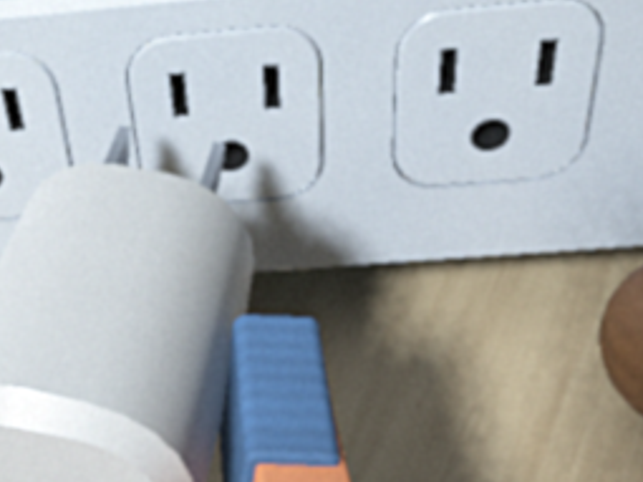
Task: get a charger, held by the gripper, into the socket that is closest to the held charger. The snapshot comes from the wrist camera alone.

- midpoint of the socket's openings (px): (227, 122)
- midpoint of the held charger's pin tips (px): (168, 181)
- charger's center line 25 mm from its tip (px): (124, 304)
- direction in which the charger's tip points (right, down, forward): [0.25, -0.64, 0.72]
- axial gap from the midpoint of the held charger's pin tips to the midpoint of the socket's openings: 8.6 mm
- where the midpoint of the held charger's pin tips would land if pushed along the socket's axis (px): (169, 145)
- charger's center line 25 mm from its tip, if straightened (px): (166, 305)
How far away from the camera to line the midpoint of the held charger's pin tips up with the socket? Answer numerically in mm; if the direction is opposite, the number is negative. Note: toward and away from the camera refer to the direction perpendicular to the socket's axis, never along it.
-3.8
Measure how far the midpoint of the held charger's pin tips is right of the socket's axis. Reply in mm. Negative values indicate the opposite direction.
-8.3
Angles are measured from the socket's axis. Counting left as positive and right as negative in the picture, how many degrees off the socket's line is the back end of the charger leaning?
11.6°
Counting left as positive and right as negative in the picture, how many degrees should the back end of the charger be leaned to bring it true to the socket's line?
-11.6°
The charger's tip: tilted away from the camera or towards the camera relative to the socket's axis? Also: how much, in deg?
towards, 0.4°
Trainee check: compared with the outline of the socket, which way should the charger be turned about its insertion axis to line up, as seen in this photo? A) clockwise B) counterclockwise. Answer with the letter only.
B
